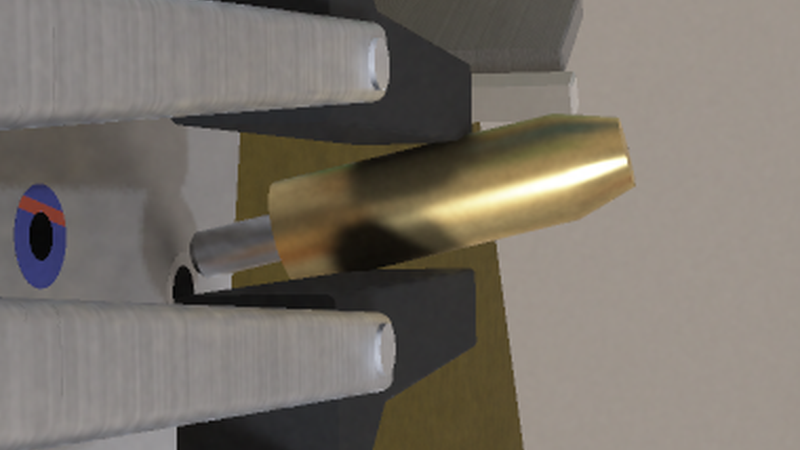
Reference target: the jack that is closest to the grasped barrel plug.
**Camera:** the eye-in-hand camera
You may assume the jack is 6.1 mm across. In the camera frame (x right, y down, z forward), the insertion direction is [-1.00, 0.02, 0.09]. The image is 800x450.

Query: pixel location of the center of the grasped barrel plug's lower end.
x=196, y=256

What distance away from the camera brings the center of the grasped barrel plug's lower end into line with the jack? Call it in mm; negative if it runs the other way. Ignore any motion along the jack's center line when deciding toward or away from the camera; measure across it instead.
+0.2

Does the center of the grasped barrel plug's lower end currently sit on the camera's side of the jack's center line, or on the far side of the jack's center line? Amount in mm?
camera's side, 0.2 mm

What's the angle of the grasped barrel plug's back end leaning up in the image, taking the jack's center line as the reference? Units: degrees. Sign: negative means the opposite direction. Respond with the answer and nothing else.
+13

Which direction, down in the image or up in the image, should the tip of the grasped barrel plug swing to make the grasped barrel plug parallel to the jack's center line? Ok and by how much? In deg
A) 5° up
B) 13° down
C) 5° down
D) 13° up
D

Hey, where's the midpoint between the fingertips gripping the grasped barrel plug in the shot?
x=413, y=206

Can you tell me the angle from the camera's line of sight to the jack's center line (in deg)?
67°

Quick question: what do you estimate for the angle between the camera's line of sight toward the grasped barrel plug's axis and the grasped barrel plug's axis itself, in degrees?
71°

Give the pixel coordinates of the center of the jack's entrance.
x=183, y=292

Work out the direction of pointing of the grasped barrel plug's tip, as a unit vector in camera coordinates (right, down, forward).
[-0.97, 0.23, 0.04]

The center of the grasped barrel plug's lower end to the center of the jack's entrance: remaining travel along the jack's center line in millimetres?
1.6 mm

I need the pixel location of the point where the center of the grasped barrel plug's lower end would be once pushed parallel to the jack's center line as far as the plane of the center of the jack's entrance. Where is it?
x=182, y=257

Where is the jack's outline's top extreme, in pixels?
x=183, y=265

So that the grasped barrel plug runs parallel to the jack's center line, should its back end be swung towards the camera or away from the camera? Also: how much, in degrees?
towards, 3°

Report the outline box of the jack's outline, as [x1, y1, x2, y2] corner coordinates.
[172, 265, 193, 318]

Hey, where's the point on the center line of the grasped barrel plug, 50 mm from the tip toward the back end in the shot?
x=621, y=153
